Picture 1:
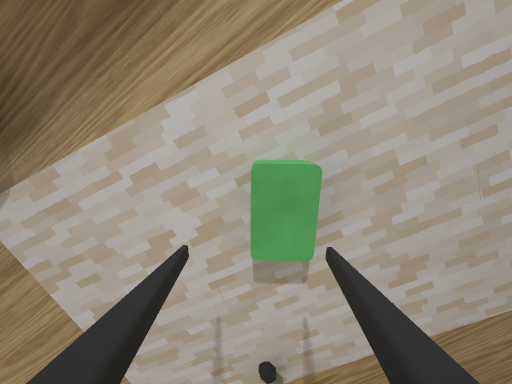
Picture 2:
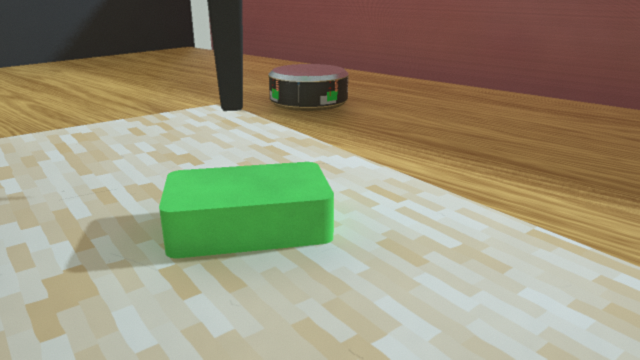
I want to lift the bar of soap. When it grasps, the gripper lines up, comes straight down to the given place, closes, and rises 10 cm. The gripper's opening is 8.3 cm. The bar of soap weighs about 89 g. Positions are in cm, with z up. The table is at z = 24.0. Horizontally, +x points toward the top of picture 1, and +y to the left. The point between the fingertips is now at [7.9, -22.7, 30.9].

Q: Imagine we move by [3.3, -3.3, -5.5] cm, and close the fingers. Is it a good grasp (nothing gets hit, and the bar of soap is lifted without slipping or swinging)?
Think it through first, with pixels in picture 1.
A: Open fingertips: [247, 178] and [349, 179]
Their height above the table: 1.4 cm
Way in: clear.
The fingers overlap it by 1.1 cm from their tips.
Width at the pads: 5.4 cm
Once gripped, the pads press on it head-on.
Weight: about 89 g
Center of mass: [282, 210], 2.8 cm horizontally from the middle of where it's gripped
The pads can hold that.
Answer: Yes
